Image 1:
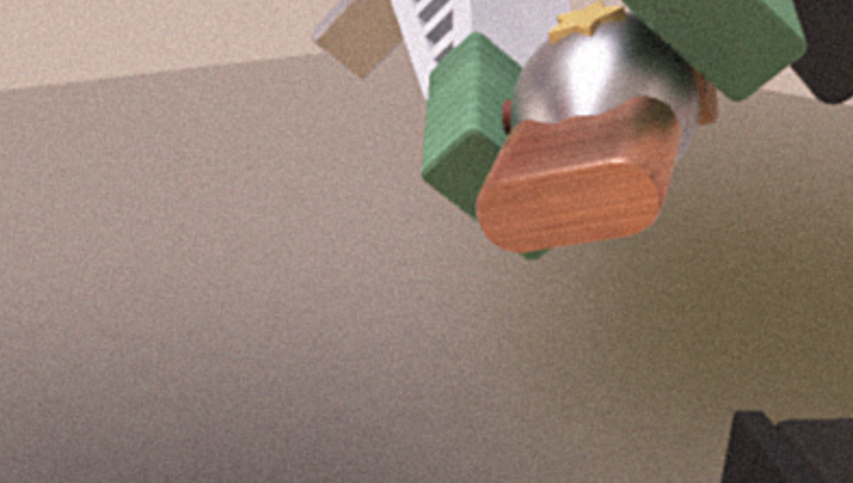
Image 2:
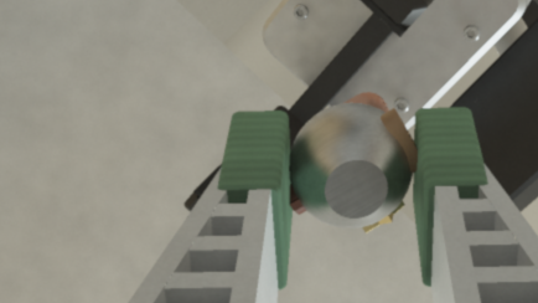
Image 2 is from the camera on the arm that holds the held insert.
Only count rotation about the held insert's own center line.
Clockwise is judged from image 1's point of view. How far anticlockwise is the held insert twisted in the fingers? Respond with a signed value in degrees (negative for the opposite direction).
-28.9
